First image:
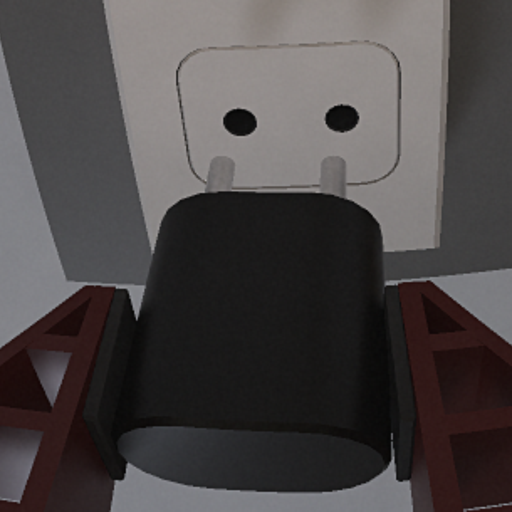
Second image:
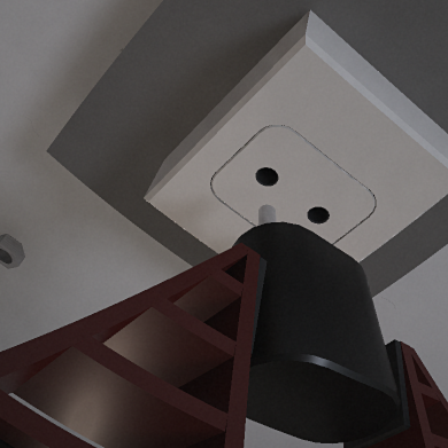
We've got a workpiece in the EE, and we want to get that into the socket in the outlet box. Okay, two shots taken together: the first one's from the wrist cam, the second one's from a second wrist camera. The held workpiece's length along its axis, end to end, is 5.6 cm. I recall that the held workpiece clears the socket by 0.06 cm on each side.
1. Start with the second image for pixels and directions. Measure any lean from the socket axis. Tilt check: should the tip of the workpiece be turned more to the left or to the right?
right
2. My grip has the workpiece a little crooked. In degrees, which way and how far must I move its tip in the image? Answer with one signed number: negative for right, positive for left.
-6°
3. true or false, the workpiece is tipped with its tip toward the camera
false
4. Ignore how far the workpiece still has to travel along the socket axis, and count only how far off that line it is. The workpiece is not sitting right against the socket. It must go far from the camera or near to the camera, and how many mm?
Near to the camera, by 1 mm.
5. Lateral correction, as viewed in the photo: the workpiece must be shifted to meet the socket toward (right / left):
Left
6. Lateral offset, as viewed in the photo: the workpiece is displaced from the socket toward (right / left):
Right
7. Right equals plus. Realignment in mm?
-2 mm
